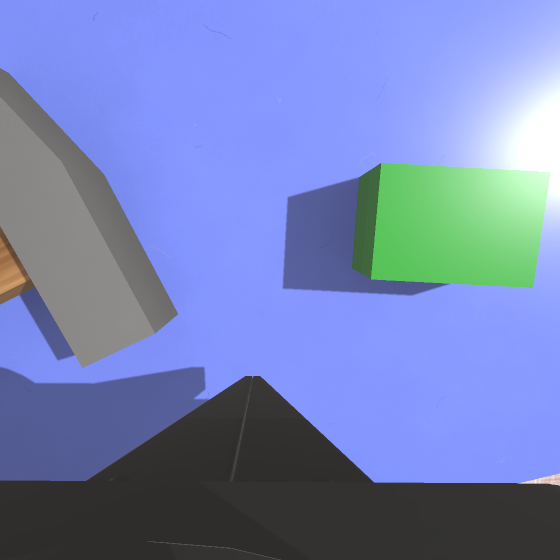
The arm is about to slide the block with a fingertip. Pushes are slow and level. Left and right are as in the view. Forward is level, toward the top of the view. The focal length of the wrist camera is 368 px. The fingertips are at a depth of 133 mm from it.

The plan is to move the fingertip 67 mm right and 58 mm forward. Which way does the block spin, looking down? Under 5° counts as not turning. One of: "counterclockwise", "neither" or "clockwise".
clockwise

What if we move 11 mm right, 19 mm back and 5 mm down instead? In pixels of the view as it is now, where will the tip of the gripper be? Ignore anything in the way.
[282, 429]

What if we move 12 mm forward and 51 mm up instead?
[235, 437]

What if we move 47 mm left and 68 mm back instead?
[134, 554]

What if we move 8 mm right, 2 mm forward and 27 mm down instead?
[276, 357]
